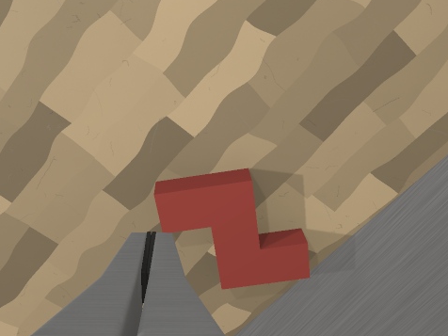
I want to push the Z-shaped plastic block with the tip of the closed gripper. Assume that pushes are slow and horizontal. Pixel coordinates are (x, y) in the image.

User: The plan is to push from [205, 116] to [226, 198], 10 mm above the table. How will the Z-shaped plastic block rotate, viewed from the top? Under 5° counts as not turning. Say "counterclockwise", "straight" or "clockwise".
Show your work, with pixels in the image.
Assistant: In the image, it goes mostly down.
The center of mass is at [234, 230].
The push's line passes through the center of mass.
Pushing down, through the center of mass, slides it with almost no turn.
Answer: straight
